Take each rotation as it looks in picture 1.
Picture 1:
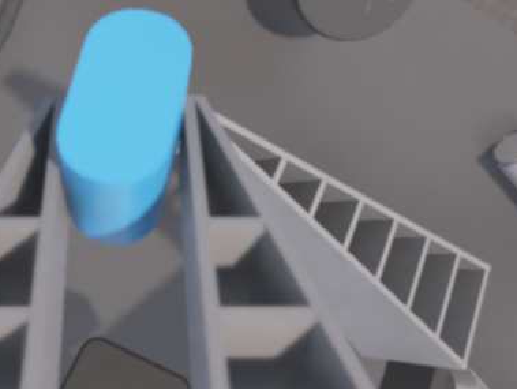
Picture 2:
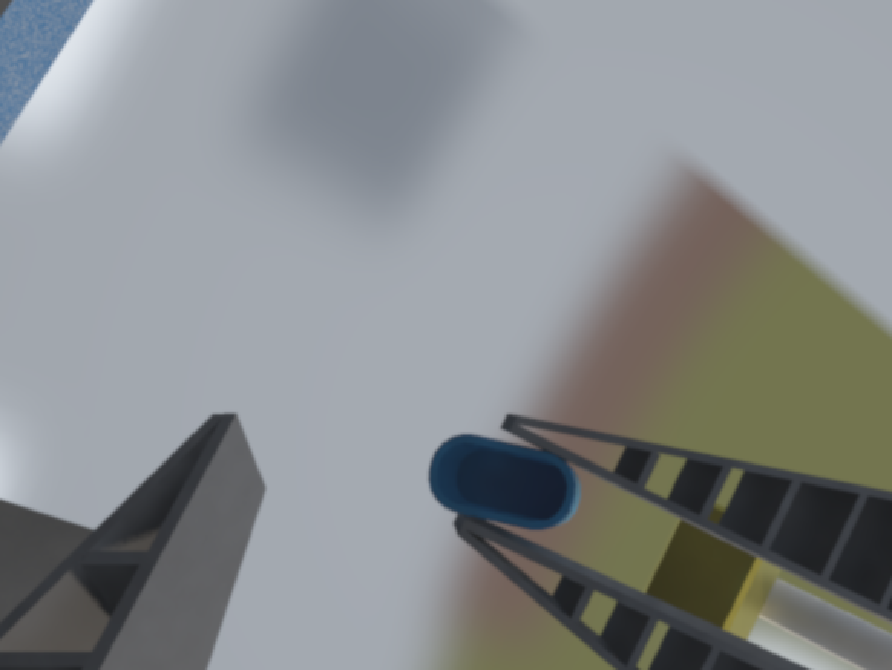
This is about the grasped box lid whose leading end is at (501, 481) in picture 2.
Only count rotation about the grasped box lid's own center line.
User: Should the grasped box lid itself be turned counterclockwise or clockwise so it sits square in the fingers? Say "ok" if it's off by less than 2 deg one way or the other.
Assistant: Counterclockwise

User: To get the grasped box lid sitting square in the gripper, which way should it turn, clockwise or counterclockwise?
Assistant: Counterclockwise
